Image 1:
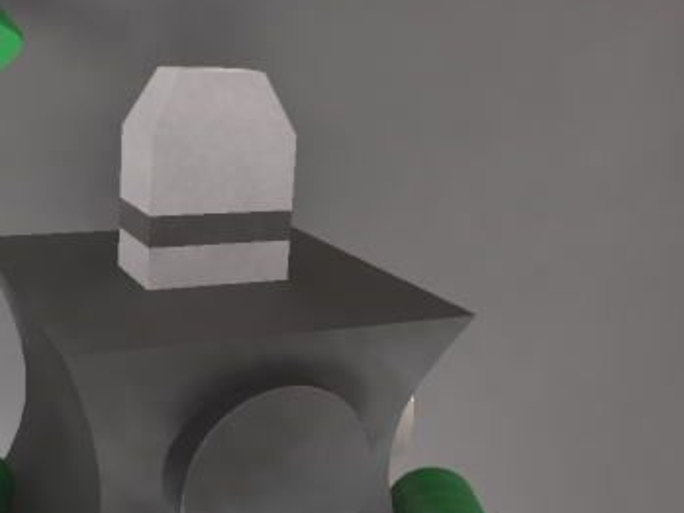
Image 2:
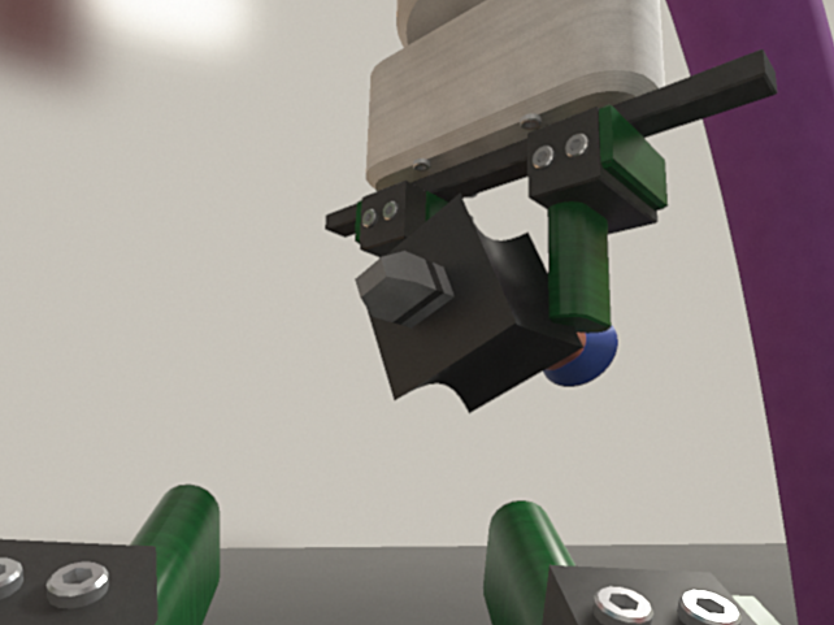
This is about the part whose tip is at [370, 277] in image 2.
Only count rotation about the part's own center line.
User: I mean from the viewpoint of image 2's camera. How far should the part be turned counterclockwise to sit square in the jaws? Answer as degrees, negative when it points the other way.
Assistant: -24
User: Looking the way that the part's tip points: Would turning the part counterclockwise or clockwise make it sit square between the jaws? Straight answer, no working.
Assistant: counterclockwise
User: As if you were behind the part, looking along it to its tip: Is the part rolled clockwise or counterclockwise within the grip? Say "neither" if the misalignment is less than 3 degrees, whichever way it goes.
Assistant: clockwise
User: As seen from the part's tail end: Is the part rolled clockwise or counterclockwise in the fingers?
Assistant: clockwise
